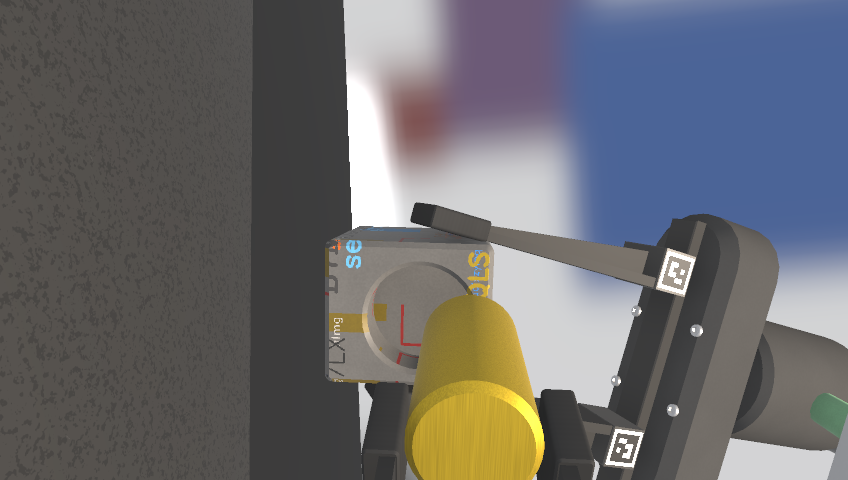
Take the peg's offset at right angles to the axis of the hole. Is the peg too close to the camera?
No.
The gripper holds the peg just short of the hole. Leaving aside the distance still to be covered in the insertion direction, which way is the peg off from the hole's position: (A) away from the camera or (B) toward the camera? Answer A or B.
A
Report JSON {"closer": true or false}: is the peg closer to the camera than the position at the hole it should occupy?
{"closer": false}
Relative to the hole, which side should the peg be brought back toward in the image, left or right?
Left
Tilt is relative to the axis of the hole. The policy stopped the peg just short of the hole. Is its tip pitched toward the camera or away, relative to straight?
Its tip is pitched toward the camera.
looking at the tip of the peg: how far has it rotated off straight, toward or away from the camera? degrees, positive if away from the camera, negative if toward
-6°
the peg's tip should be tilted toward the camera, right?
no
